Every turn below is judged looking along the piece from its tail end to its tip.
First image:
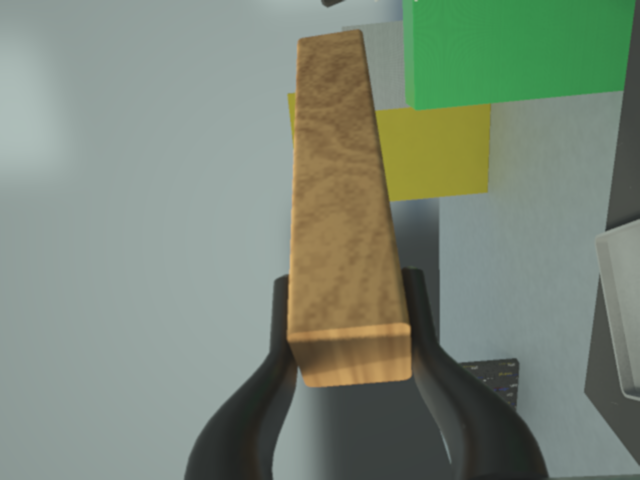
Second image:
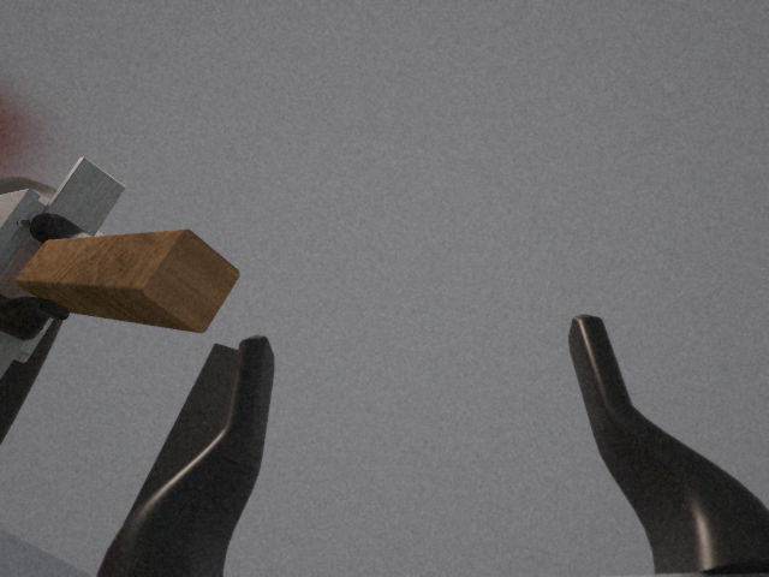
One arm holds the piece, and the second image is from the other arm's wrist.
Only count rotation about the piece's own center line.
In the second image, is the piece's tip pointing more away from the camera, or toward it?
toward
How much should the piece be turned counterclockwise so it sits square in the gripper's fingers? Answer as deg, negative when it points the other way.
-4
